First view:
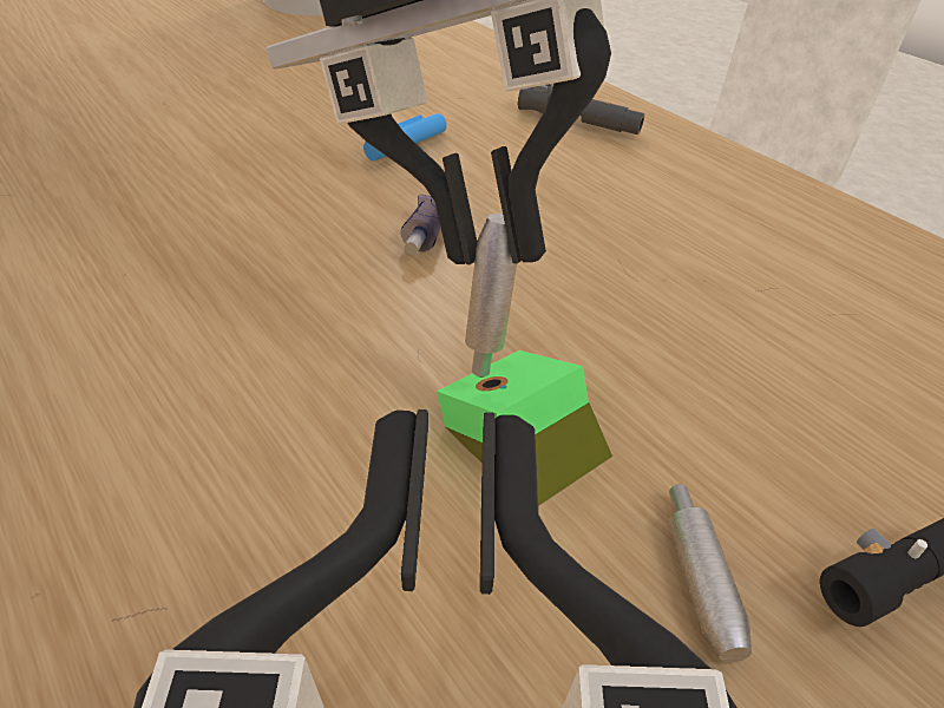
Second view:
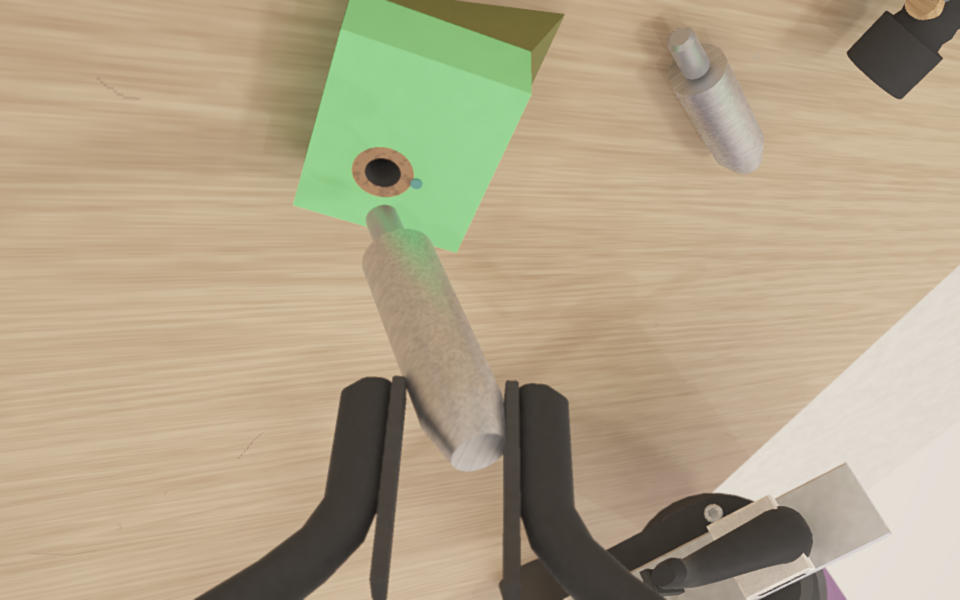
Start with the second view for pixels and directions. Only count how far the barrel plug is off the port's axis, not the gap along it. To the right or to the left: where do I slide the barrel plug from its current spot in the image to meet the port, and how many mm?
To the left, 0.8 mm

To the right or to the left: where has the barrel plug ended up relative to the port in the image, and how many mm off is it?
To the right, 0.8 mm

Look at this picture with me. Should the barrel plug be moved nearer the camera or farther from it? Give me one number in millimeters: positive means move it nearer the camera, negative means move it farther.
+4.4 mm

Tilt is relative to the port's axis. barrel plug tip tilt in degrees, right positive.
-20

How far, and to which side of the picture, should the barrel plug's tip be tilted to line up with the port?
20° to the right

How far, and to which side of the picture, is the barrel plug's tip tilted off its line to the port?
20° to the left
